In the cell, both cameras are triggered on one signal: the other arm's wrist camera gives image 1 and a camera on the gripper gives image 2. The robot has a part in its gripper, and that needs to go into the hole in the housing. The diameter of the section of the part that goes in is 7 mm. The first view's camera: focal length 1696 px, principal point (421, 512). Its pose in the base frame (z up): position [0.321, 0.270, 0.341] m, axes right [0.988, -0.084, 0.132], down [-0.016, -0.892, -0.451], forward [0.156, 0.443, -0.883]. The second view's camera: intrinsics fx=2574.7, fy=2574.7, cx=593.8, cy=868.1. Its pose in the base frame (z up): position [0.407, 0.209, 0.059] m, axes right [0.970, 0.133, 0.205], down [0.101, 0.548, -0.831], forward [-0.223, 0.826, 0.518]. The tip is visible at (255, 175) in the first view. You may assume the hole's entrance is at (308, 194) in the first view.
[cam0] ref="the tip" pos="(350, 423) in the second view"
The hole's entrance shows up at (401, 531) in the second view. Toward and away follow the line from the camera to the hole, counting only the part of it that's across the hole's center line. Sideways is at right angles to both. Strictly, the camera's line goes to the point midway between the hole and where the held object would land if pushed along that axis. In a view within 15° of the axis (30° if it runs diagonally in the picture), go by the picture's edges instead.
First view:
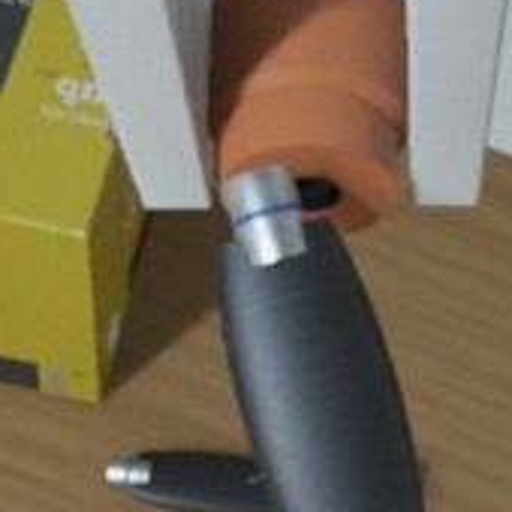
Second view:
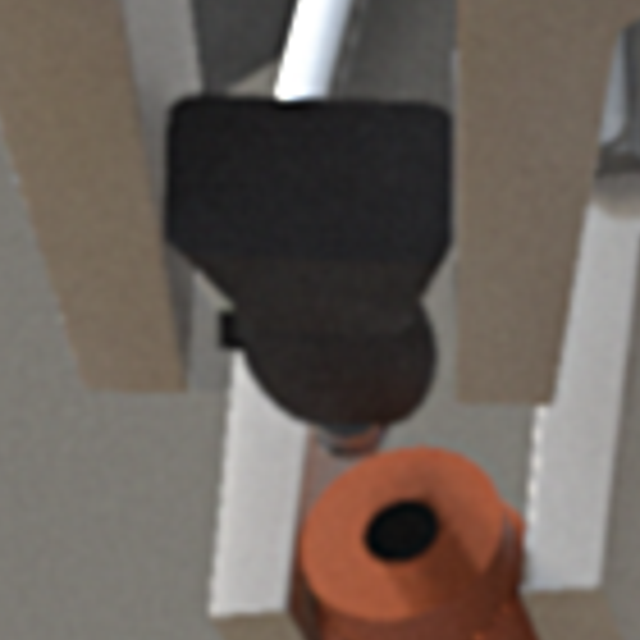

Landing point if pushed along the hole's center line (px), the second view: (362, 447)
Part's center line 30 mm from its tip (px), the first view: (340, 469)
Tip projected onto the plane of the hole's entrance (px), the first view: (256, 143)
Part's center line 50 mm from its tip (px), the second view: (321, 247)
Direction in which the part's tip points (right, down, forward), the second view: [-0.05, 0.07, 1.00]
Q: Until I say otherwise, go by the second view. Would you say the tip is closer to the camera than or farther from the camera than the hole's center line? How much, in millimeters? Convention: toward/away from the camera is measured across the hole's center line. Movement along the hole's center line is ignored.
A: Farther, 10.6 mm
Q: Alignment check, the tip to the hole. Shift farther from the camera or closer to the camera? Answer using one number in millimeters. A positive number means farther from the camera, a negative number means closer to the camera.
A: -10.6
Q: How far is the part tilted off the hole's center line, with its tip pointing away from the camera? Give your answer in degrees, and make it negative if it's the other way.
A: 28
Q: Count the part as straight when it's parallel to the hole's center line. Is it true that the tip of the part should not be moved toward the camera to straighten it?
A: No
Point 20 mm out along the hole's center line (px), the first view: (305, 368)
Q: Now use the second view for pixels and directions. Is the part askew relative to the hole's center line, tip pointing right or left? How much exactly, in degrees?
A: Left, 4°
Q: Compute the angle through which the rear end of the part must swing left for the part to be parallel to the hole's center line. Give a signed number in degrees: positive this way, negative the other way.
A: 4
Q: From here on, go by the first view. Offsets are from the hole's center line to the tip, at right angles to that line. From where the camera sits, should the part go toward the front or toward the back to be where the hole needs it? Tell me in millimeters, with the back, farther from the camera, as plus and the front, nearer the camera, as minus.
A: +9.2 mm
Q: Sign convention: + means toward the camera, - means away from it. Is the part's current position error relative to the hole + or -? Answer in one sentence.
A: The error is +.
